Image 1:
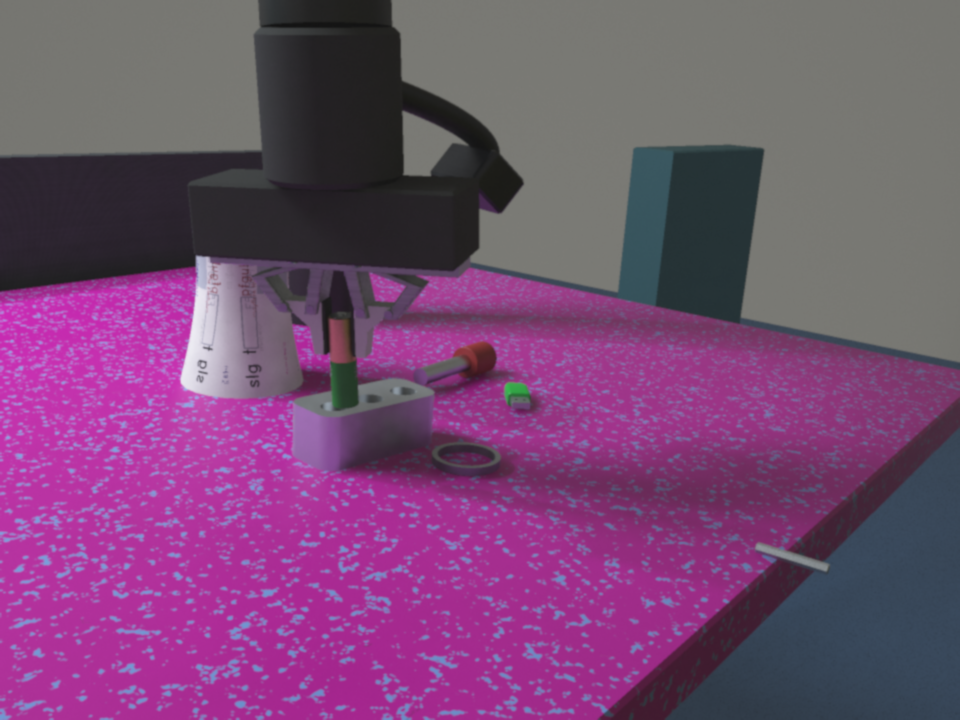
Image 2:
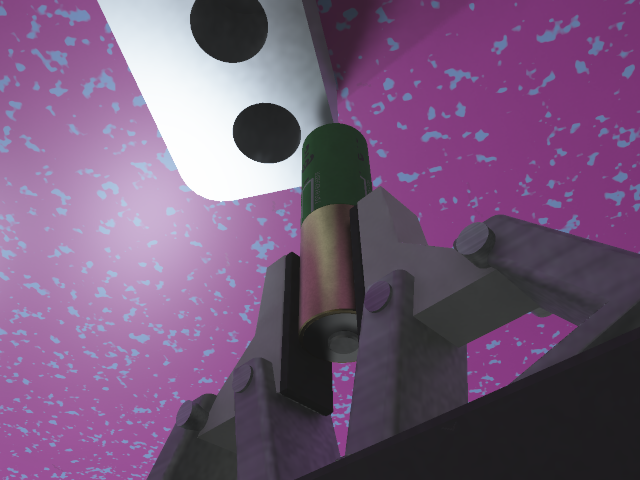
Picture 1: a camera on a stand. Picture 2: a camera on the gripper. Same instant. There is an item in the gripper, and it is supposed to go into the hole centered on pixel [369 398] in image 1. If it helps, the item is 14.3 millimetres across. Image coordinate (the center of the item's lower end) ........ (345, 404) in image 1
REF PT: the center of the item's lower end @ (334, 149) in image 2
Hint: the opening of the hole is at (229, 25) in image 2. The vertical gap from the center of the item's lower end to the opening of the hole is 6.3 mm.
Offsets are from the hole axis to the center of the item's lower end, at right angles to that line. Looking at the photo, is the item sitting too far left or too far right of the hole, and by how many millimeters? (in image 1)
Too far left, 13.3 mm
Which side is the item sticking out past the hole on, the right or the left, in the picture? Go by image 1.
left
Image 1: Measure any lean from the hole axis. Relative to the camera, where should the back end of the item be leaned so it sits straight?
Away from the camera
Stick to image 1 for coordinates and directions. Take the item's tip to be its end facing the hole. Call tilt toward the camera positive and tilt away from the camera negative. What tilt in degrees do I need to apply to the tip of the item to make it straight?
+3°
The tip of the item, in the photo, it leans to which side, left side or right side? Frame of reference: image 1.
right
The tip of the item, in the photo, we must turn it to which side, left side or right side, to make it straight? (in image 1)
left
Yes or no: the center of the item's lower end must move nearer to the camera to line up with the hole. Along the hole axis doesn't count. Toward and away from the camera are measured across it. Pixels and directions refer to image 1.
no
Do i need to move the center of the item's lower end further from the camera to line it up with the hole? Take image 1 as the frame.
yes
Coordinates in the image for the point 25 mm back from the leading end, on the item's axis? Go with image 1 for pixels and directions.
(343, 360)
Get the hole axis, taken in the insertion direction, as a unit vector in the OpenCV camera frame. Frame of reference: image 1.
[-0.07, 0.96, 0.27]
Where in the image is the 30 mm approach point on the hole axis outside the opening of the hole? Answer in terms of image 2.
(206, 92)
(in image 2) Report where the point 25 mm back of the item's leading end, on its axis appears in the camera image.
(338, 229)
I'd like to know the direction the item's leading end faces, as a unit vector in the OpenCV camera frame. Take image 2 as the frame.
[-0.01, -0.70, 0.71]
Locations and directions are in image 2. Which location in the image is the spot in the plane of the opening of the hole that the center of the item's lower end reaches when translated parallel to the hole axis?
(334, 135)
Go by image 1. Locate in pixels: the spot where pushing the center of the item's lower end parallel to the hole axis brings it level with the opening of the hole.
(345, 415)
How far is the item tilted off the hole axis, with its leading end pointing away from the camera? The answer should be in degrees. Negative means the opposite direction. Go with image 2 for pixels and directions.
-5
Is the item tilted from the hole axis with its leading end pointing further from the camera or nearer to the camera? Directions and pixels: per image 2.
nearer
